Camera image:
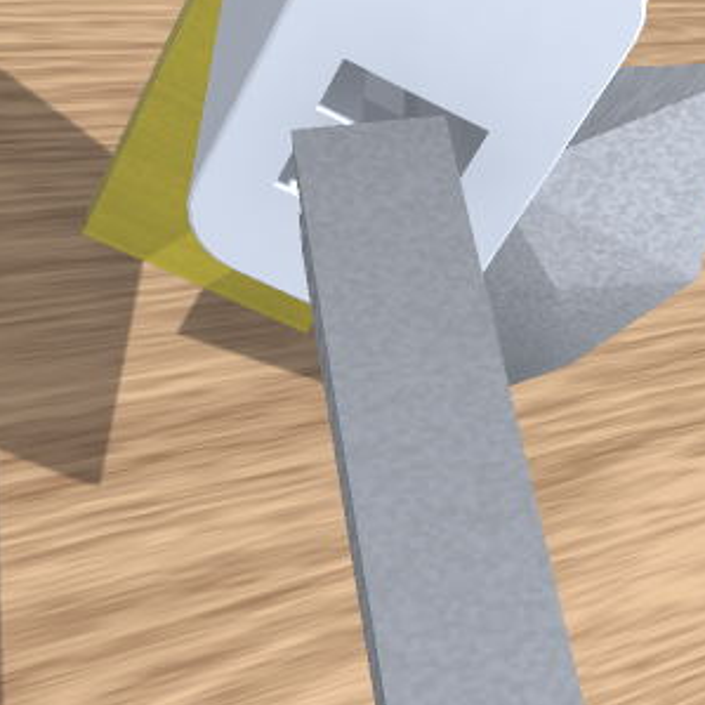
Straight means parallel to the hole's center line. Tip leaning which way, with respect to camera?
Toward the camera.

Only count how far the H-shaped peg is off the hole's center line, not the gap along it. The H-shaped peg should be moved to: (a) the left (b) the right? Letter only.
b

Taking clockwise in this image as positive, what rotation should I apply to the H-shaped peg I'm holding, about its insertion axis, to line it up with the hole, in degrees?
+29°

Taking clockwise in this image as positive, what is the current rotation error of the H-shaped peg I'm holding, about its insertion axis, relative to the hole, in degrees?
-29°

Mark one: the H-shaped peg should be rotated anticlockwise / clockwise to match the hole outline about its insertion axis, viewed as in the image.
clockwise

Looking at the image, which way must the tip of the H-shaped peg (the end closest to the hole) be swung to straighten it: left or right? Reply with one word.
right
